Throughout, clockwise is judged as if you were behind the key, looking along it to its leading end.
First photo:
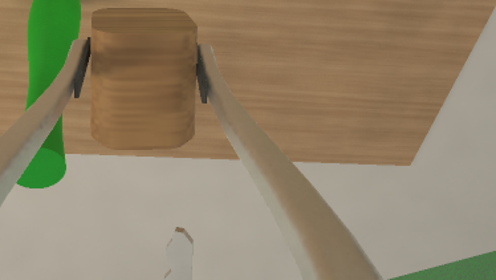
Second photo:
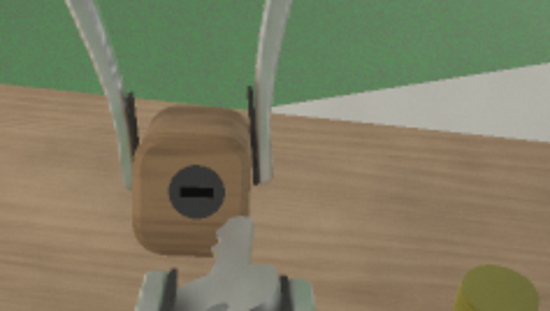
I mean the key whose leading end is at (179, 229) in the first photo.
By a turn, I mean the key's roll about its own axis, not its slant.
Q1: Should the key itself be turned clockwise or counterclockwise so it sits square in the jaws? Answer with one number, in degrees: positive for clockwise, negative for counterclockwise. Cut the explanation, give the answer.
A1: 20
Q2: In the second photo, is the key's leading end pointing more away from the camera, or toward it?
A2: away
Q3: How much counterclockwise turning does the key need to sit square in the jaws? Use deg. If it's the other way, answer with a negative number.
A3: -20
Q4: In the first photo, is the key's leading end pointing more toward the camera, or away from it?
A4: toward
